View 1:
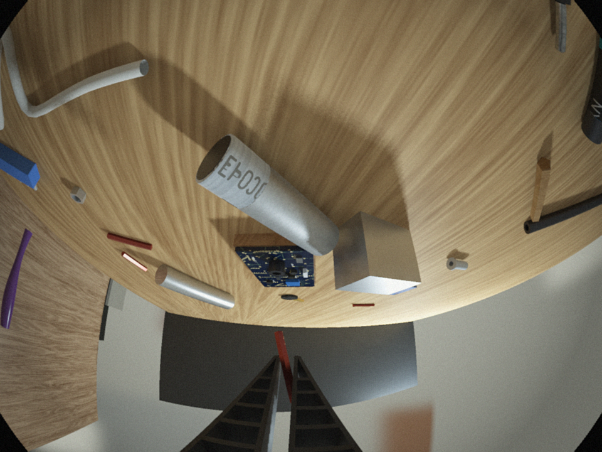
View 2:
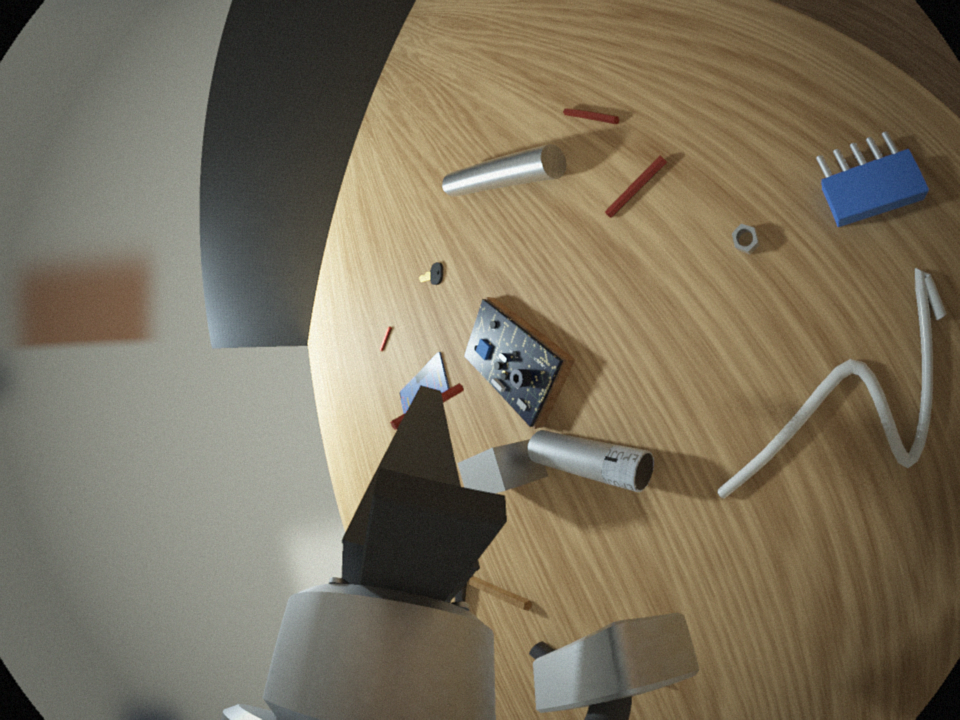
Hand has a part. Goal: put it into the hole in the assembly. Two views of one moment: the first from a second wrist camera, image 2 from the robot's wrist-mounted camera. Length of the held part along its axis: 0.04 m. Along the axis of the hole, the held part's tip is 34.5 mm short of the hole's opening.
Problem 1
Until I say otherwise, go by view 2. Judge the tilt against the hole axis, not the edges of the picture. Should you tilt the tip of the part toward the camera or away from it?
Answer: toward

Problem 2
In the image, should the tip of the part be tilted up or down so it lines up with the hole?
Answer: down

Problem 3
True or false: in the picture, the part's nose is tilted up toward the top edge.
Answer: True

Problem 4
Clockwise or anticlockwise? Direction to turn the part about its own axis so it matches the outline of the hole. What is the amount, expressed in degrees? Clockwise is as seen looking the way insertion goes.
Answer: Unclear from this view: probably between 12.0 degrees clockwise and 24.0 degrees anticlockwise. A closer look or another angle would help.
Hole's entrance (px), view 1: (276, 273)
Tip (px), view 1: (278, 332)
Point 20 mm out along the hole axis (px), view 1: (275, 306)
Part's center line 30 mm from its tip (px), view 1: (290, 384)
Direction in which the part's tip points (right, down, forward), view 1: [-0.23, -0.67, 0.71]
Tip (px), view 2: (461, 387)
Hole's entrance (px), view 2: (516, 378)
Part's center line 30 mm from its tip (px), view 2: (411, 415)
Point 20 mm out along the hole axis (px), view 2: (486, 381)
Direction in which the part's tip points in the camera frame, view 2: [0.71, -0.37, 0.60]
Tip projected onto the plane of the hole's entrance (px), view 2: (515, 382)
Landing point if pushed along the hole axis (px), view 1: (280, 273)
